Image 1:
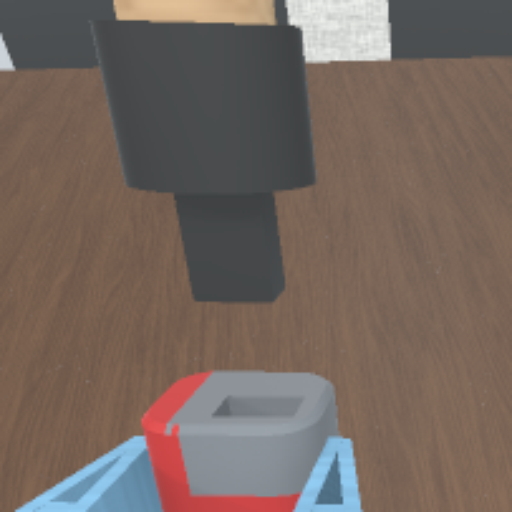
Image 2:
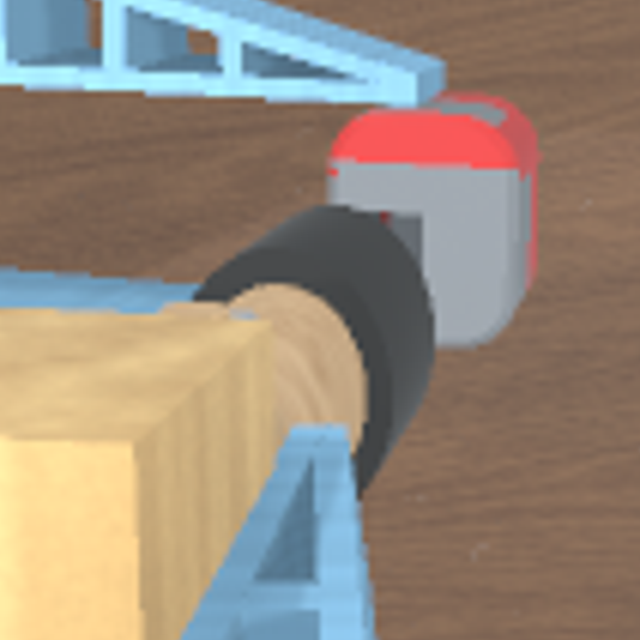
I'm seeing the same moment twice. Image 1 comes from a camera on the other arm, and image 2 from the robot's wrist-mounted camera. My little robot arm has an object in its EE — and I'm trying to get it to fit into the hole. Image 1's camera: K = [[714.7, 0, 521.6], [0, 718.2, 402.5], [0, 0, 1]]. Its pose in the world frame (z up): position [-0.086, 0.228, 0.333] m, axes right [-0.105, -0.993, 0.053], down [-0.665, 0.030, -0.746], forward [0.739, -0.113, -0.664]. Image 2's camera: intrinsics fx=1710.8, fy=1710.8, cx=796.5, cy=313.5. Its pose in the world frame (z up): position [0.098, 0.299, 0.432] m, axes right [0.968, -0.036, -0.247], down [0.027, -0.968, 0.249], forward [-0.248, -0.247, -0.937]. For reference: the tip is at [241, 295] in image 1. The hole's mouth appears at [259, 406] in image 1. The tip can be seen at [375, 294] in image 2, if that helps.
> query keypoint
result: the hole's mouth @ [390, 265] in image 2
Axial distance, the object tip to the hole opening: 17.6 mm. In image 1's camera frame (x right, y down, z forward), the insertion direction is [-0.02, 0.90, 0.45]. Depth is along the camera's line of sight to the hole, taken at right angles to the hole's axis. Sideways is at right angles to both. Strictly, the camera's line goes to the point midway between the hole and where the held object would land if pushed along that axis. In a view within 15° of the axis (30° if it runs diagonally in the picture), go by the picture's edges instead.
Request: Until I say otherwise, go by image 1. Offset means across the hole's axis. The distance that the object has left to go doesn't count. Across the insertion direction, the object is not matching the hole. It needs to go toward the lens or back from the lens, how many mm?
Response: Toward the lens, 2 mm.
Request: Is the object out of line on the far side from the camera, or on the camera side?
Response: On the far side from the camera, 2 mm.
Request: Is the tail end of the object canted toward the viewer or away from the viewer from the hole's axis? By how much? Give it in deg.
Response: 0°
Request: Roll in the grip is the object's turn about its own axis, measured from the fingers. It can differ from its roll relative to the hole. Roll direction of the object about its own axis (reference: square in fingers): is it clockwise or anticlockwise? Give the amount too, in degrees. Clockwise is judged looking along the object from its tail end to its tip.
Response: 3° clockwise
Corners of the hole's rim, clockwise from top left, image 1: [227, 395], [305, 396], [293, 417], [211, 416]
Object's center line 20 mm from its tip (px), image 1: [219, 156]
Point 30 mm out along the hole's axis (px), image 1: [229, 215]
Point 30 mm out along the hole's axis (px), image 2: [327, 331]
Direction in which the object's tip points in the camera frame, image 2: [-0.02, -0.25, 0.97]
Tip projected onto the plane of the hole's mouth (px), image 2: [408, 258]
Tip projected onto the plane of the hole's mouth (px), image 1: [257, 400]
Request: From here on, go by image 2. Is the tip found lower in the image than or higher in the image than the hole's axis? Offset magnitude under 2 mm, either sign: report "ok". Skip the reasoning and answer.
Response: ok
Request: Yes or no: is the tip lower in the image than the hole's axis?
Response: No
